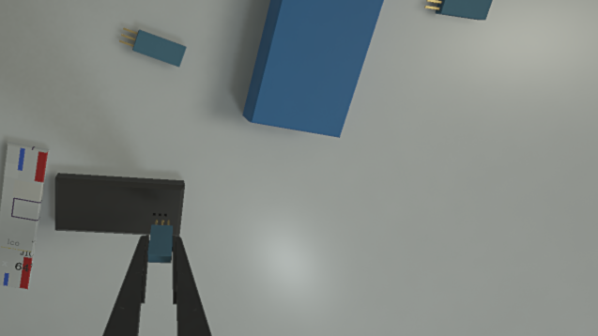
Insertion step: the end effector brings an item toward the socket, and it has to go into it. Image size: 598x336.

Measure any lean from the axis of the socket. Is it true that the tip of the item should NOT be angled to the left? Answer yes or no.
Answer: no
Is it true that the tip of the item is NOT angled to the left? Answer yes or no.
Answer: yes
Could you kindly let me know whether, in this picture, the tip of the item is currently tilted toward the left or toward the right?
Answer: The tip is tilted toward the right.
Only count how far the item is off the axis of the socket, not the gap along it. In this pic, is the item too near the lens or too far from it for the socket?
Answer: Too near
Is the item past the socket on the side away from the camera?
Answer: No
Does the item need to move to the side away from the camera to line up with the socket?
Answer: Yes
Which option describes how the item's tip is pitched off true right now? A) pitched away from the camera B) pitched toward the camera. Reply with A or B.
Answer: B
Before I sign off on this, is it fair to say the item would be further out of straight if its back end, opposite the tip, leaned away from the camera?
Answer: Yes
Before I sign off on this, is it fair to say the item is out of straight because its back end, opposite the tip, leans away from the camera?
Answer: Yes
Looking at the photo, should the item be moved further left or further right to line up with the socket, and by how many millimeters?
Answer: Further left, 1.1 mm
